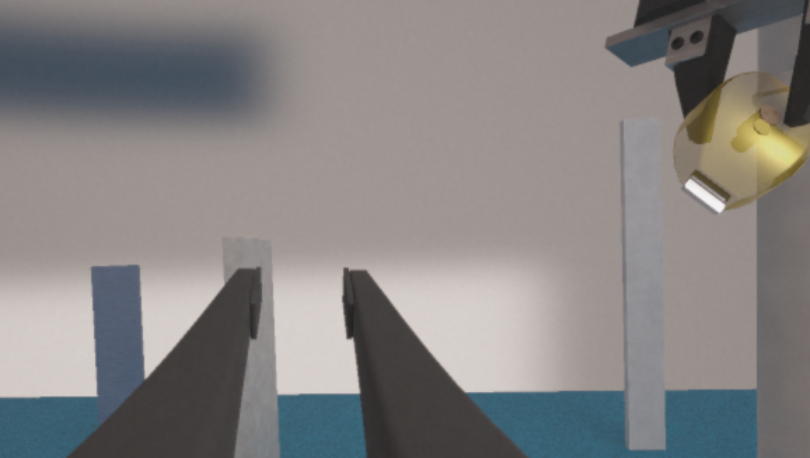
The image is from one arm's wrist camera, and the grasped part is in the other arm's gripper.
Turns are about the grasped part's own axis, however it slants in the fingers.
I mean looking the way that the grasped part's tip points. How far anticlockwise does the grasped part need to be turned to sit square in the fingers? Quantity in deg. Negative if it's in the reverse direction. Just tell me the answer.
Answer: +29.4

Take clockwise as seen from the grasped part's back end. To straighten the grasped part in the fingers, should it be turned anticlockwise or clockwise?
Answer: Anticlockwise

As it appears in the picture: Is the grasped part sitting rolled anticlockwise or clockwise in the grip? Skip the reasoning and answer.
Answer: Anticlockwise

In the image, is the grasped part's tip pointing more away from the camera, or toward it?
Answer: Toward

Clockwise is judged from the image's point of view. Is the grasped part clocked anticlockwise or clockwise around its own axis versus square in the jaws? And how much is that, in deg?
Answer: Anticlockwise, 29.4°
